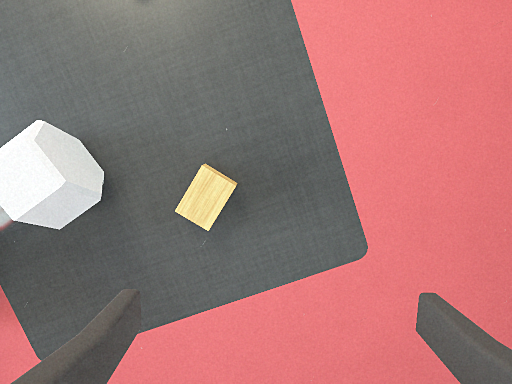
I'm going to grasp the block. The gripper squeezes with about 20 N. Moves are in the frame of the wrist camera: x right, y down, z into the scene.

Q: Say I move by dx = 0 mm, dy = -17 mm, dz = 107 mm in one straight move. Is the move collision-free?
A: Yes

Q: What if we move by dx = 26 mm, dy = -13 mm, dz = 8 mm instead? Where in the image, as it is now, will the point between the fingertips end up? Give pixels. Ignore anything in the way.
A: (342, 272)

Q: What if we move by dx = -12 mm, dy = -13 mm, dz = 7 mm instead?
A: (249, 274)

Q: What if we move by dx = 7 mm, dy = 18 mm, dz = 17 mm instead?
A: (293, 339)

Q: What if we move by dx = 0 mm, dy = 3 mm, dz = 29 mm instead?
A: (274, 295)

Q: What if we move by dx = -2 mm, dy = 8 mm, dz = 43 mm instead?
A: (270, 296)

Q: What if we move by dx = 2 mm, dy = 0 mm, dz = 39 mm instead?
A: (277, 283)
